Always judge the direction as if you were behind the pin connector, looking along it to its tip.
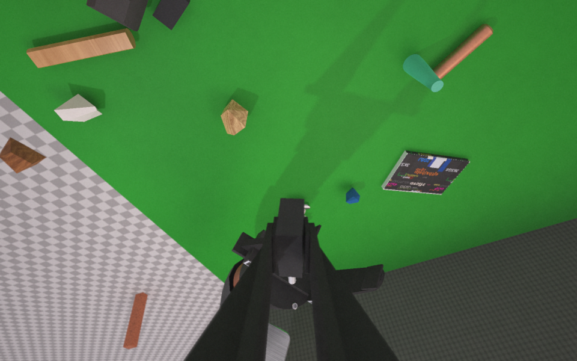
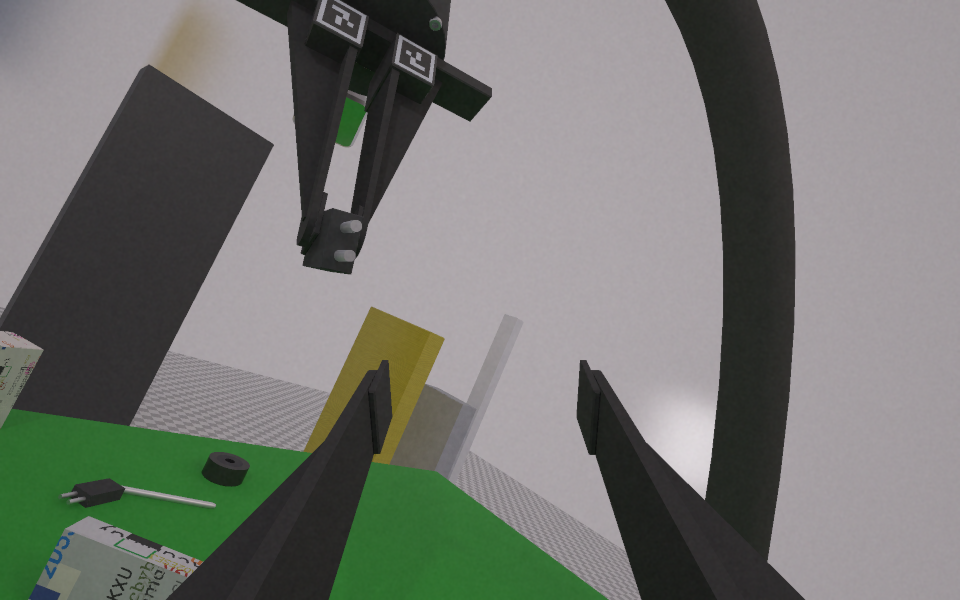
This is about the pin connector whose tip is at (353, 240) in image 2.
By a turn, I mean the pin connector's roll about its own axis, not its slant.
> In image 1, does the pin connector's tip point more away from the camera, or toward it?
away

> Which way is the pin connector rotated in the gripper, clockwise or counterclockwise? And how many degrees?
4 deg clockwise
